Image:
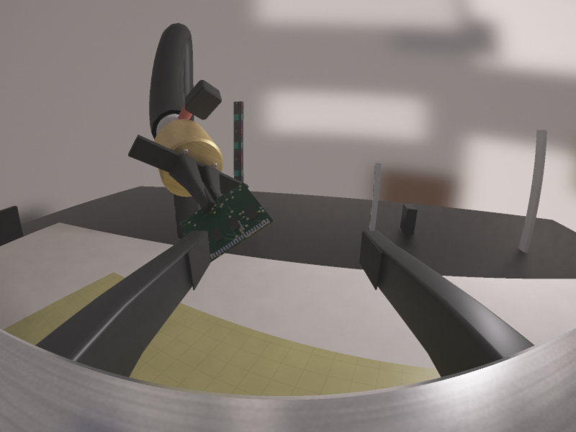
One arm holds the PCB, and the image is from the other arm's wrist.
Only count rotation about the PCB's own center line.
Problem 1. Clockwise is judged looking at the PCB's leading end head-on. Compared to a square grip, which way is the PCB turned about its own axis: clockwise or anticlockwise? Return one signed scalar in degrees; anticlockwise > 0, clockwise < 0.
-30
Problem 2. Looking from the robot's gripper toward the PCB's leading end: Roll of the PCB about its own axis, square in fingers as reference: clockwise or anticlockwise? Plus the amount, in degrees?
30° anticlockwise
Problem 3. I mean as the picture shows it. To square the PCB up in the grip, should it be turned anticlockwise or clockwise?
Anticlockwise
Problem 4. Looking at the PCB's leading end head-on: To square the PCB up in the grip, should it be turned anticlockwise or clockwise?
Anticlockwise
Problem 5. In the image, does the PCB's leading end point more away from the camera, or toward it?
Toward
